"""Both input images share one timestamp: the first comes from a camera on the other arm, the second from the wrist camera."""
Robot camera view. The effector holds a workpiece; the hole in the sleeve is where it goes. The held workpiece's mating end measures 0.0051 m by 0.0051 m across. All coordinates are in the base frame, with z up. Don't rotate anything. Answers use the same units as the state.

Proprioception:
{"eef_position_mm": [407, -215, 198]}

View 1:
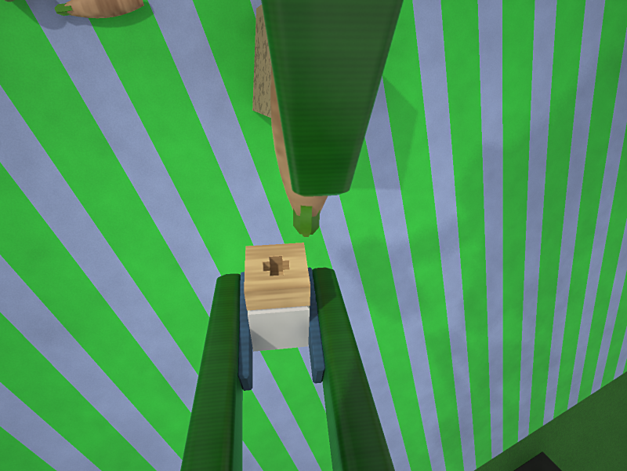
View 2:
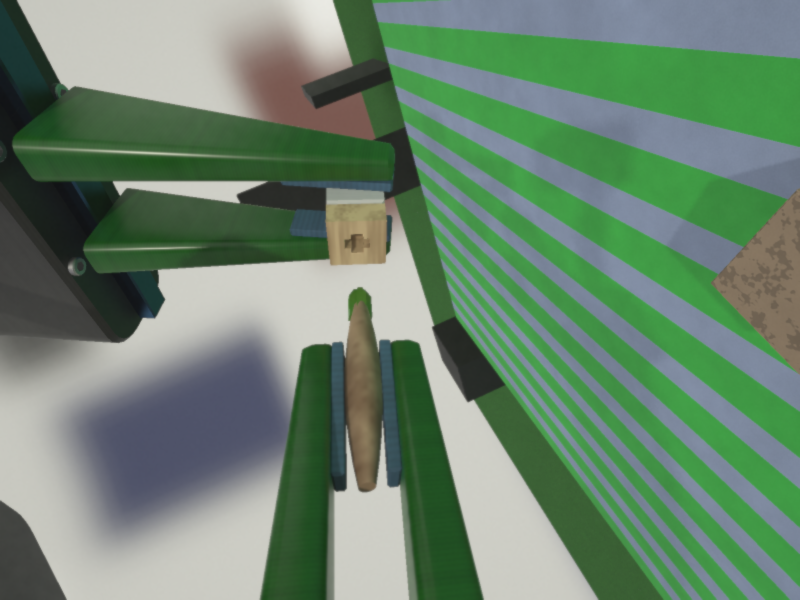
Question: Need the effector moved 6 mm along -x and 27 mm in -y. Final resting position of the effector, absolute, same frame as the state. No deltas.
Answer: [401, -242, 198]
